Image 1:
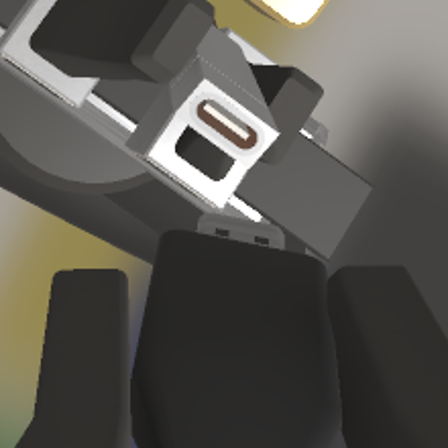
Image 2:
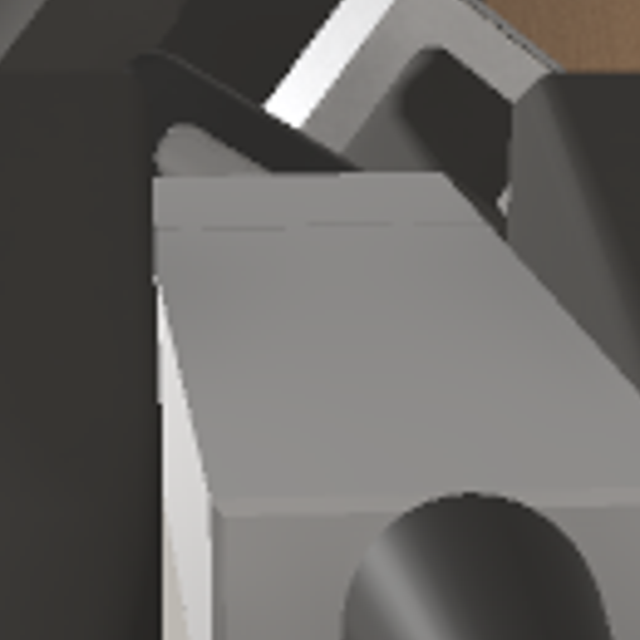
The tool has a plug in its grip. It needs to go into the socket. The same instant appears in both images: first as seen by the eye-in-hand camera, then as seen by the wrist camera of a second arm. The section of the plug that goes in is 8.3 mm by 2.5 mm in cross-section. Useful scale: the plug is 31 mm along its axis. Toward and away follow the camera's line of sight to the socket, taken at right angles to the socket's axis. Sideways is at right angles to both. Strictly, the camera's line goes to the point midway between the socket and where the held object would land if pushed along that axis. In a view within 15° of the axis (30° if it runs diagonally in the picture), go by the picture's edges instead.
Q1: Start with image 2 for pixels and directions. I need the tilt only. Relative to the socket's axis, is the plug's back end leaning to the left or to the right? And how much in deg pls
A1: right, 1 deg
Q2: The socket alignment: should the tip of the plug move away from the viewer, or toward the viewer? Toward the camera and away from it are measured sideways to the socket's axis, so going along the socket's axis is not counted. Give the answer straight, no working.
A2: toward
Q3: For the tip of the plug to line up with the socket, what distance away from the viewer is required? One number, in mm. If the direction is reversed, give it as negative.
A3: -2.0
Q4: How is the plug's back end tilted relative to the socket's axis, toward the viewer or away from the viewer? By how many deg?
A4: away, 10 deg
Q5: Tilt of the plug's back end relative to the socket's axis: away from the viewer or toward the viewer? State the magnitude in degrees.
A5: away, 10 deg
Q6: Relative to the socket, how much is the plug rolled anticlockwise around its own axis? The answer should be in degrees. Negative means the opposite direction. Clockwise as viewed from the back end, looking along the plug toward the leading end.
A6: +31
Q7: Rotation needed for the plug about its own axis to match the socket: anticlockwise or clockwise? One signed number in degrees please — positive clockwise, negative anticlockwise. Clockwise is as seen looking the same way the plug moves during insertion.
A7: +31
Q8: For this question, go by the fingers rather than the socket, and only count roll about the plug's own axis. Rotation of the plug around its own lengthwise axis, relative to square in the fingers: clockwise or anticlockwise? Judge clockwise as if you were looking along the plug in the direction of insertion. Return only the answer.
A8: clockwise
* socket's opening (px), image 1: [227, 124]
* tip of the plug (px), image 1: [240, 228]
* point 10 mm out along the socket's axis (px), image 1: [238, 161]
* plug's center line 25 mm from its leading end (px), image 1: [230, 424]
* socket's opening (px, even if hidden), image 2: [289, 256]
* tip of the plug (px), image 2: [236, 191]
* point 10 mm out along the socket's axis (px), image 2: [260, 196]
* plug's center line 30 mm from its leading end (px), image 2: [236, 160]
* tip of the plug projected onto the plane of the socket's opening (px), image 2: [292, 318]
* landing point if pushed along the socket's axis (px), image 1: [215, 137]
